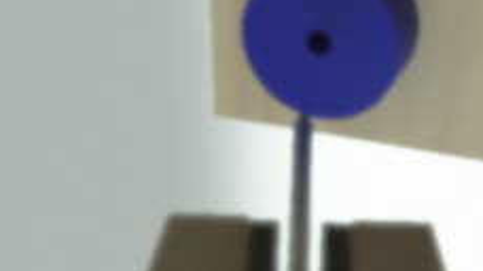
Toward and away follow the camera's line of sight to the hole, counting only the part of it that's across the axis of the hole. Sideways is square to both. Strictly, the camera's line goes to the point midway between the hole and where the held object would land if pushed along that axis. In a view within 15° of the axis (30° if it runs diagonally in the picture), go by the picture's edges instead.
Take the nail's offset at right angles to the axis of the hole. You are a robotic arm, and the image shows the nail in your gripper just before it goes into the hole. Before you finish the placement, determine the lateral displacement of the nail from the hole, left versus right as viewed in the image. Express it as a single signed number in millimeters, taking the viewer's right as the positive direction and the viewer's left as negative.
+3 mm
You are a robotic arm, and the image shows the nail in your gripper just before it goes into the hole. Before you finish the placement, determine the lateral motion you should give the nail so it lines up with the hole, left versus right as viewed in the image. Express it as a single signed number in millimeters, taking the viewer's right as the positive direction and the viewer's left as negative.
-3 mm
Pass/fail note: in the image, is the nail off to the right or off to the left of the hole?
Off to the right
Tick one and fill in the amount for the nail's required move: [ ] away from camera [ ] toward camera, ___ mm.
Toward camera, 2 mm
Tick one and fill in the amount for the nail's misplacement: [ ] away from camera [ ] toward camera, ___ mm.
Away from camera, 2 mm
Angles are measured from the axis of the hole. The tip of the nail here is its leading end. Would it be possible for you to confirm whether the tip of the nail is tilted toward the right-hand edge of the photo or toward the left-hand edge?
It is tilted toward the left-hand edge.
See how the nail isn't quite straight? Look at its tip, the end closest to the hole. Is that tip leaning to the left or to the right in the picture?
Left
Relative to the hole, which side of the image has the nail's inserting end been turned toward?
Left
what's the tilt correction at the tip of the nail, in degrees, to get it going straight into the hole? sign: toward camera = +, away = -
+13°
